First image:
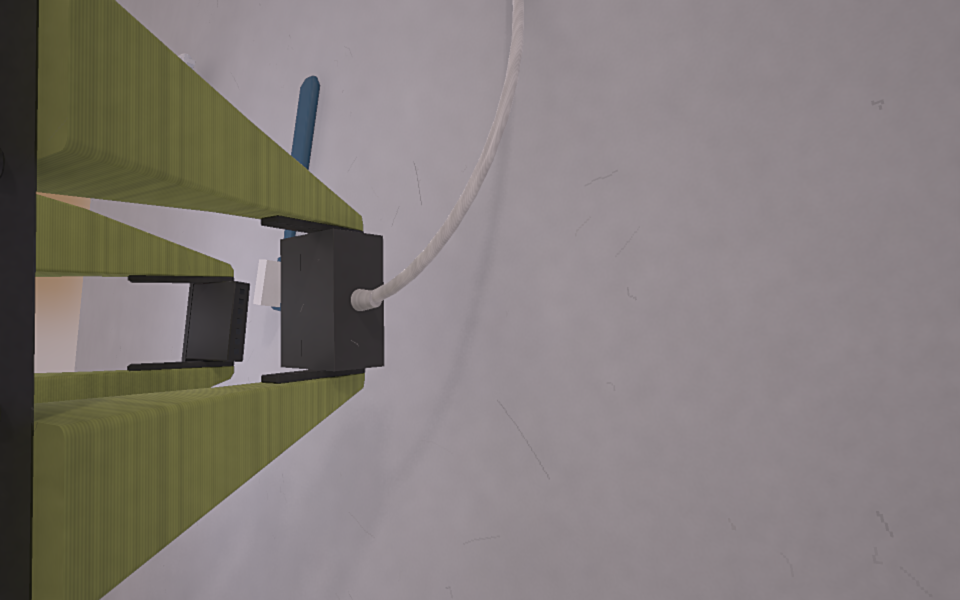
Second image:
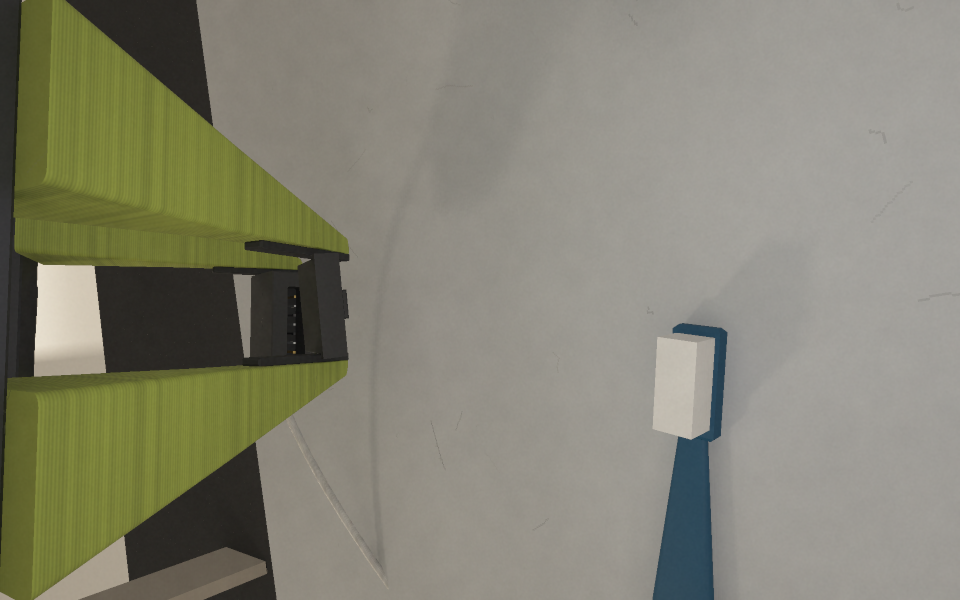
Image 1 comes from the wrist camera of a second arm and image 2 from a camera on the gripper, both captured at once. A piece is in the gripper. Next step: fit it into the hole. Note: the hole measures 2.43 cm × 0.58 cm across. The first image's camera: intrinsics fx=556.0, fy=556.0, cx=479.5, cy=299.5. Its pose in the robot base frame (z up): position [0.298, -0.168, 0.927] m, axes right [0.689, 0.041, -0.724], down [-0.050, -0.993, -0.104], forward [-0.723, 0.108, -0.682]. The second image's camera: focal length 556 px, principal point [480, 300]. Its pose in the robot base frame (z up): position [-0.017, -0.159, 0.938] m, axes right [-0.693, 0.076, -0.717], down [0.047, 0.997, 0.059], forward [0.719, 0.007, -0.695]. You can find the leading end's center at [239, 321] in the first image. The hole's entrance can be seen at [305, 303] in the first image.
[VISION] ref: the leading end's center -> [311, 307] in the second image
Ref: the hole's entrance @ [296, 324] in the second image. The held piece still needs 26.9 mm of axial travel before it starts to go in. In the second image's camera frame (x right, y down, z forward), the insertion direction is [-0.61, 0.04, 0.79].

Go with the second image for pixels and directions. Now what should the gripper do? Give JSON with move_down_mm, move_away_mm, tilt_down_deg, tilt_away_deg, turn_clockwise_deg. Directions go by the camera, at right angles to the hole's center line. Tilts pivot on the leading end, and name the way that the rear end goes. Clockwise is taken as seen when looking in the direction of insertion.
{"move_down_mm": 4.8, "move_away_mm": 4.9, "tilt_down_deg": 0, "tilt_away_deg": 9, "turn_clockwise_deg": 6}
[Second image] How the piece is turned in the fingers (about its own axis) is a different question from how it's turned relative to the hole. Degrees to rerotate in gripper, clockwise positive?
+6°
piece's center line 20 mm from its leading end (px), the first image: [199, 321]
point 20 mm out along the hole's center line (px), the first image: [267, 305]
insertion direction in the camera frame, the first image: [0.77, -0.04, -0.64]
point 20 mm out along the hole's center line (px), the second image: [319, 324]
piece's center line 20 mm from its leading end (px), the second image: [328, 305]
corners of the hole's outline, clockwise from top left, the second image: [287, 286], [305, 287], [304, 361], [286, 362]
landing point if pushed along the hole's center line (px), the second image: [280, 310]
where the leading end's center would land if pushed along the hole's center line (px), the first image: [288, 320]
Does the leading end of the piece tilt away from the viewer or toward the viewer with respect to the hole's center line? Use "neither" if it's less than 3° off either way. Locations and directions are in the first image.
away
